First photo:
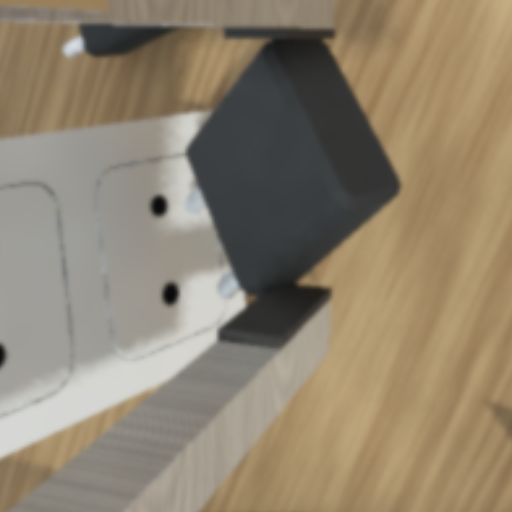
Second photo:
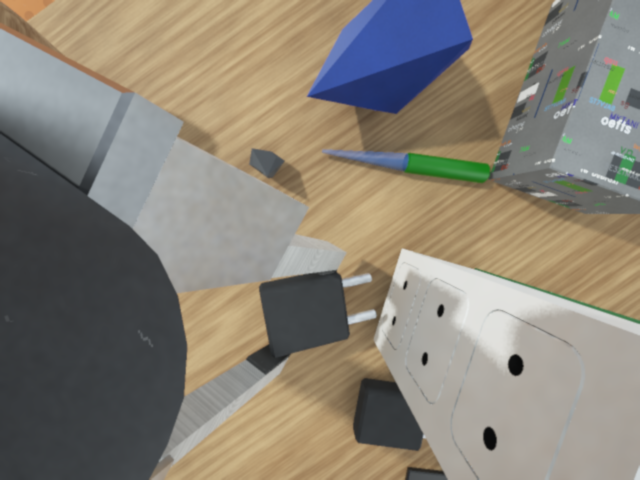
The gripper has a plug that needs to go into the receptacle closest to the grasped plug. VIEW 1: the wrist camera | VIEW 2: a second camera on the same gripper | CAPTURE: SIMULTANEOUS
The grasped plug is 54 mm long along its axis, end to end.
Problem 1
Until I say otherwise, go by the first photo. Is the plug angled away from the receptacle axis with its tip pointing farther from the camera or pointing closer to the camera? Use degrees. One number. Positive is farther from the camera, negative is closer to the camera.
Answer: 16
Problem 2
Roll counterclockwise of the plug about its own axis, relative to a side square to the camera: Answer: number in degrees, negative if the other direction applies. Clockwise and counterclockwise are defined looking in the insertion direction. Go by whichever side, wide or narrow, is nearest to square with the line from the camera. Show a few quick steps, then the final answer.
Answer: Across its tip, its midline runs from (188, 197) to (229, 299)
Square to the camera, that would run from (169, 208) to (248, 286)
So it's rolled about 27° clockwise
Answer: -27
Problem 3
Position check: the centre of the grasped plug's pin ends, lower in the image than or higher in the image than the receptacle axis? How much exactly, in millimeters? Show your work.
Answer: Tip at (208, 247), receptacle at (165, 249)
Gap along the axis ≈ 14.3 mm
Pushed straight in, it lands at (165, 249)
Its miss has a component of 0.2 px down in the image
Scale that way ≈ 4.75 px/mm
Offset = 0.2 / 4.75 = 0.0 mm
Answer: 0.0 mm
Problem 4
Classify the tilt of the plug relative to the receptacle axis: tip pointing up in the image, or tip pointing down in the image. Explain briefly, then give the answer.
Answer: Tip at (208, 247)
50 mm back along its center line: (324, 123)
If it were straight, that would be at (401, 236)
The difference has a component of 114.7 px up in the image
At about 5.93 px/mm, that's 114.7 / 5.93 = 19.3 mm
Its back end leans asin(19.3 / 50) = 23° that way, so its tip points down in the image
Answer: Down
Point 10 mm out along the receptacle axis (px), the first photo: (194, 247)
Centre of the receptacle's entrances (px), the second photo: (399, 303)
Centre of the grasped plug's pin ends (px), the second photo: (372, 295)
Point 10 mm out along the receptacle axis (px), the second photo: (380, 297)
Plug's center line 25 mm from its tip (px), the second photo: (324, 306)
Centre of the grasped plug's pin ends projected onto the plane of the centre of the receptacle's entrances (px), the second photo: (399, 303)
